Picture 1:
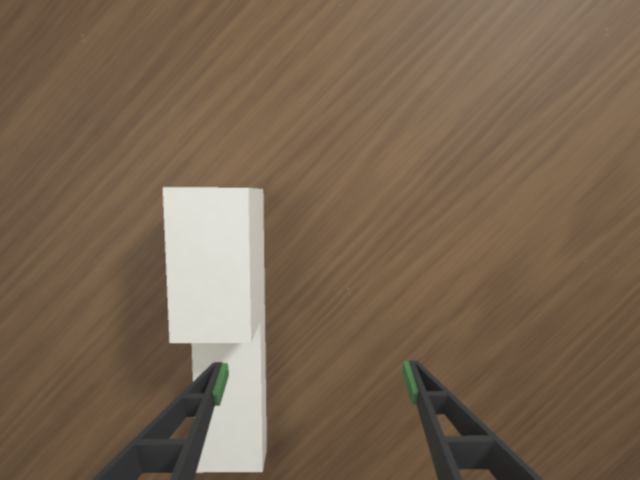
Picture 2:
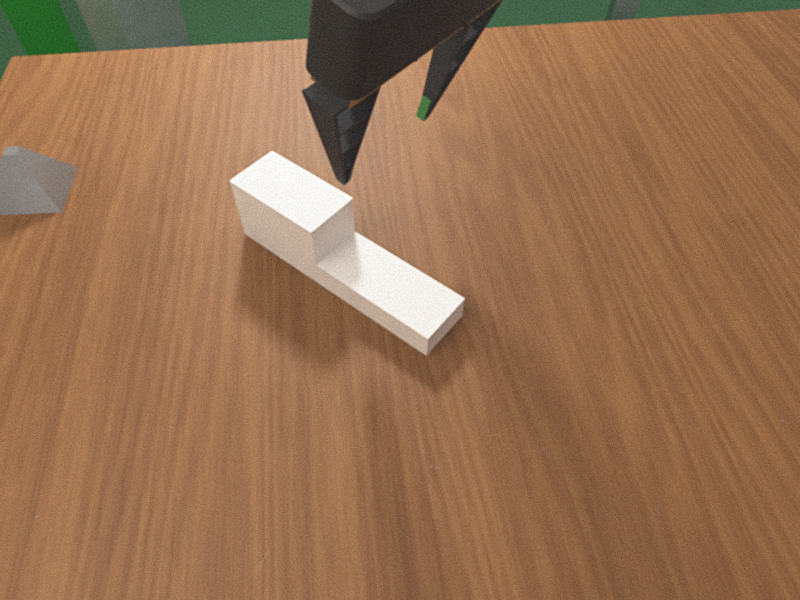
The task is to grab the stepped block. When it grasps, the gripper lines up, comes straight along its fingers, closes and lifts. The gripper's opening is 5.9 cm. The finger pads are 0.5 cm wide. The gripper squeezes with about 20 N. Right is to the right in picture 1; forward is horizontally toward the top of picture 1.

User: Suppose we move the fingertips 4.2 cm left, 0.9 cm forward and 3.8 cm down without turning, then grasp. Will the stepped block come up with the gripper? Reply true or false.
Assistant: true
